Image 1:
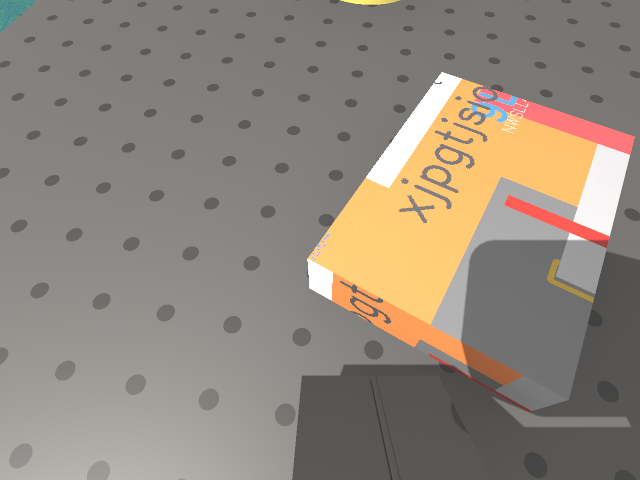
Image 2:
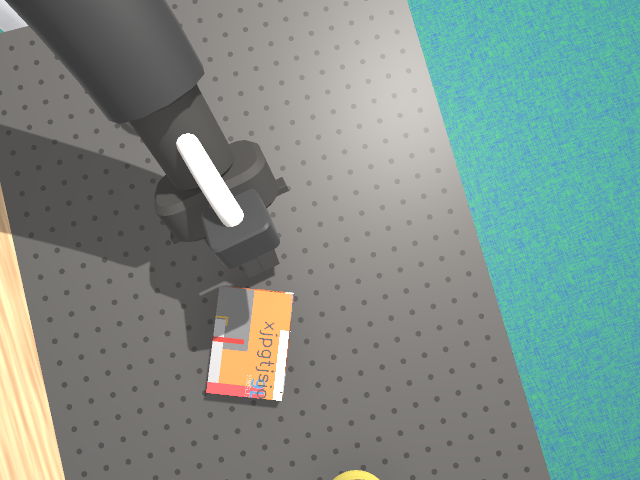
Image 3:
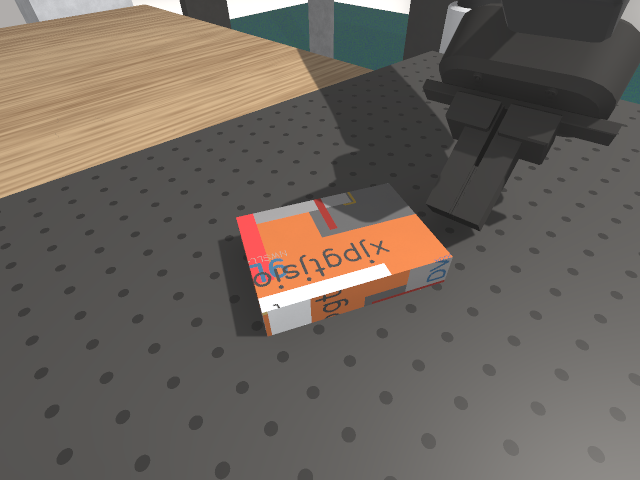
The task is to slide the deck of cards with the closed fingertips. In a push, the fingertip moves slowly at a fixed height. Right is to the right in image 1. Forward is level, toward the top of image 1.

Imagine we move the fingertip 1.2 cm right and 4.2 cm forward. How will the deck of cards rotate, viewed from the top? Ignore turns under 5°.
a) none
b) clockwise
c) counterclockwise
b
